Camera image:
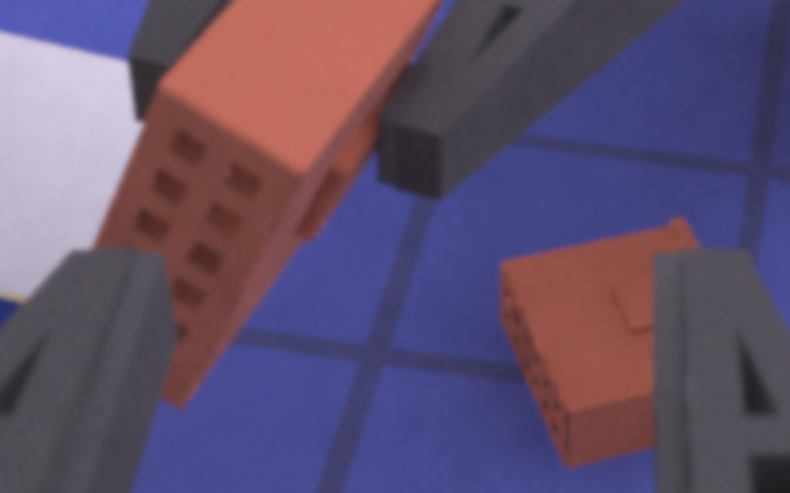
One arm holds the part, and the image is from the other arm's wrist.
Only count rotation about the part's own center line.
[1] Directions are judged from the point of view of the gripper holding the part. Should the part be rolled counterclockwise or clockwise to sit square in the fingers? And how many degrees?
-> clockwise, 22°
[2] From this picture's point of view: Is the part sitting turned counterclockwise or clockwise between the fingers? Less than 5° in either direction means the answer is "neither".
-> clockwise
